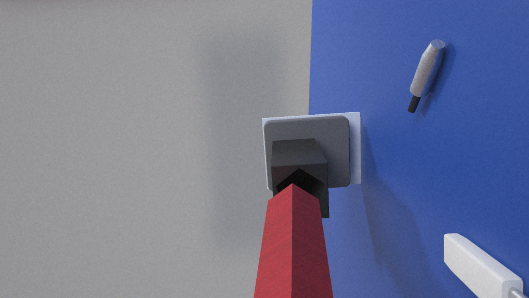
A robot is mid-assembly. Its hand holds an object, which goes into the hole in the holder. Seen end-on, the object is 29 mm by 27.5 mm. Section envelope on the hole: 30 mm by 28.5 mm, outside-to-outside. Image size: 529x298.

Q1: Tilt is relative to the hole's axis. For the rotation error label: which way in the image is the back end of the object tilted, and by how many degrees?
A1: Left, 3°
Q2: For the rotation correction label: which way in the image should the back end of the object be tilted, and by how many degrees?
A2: Right, 3°
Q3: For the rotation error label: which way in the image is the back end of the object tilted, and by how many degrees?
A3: Left, 3°
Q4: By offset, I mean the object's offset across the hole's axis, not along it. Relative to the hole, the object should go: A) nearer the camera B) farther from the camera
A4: A
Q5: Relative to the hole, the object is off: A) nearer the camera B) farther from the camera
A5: B
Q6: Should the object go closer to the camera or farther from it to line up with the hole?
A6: Closer
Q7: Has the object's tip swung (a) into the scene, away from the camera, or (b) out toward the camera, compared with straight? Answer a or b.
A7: b
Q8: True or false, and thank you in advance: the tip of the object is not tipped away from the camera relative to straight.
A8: True
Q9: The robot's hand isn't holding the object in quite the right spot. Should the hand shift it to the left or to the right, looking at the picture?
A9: It should shift it to the right.
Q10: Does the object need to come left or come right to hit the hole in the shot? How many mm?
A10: Right, 5.3 mm
